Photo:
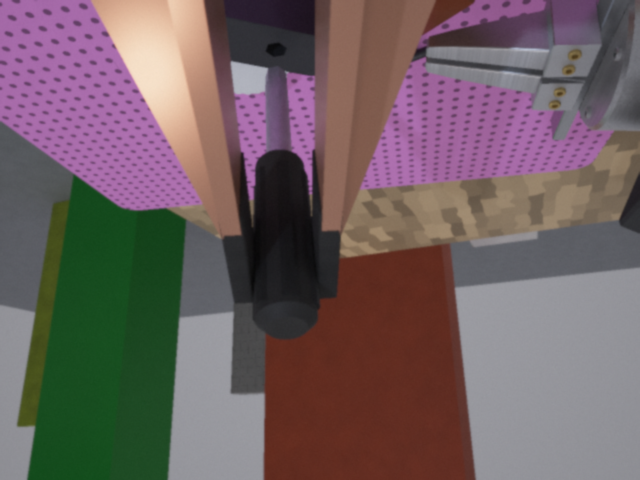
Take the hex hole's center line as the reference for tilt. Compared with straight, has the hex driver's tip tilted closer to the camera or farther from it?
Farther from the camera.

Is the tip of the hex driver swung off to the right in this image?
No.

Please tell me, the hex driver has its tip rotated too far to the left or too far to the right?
Too far to the left.

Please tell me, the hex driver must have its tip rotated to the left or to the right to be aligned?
To the right.
